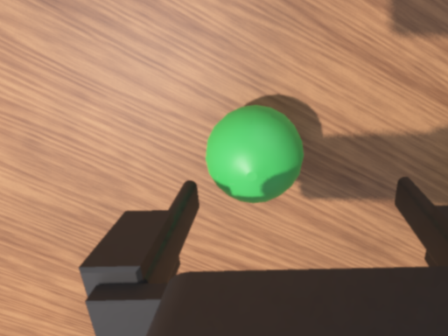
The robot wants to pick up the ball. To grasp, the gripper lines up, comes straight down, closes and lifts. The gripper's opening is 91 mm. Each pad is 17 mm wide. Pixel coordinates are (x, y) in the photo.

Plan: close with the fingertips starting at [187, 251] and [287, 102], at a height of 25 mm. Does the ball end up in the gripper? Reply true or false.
true
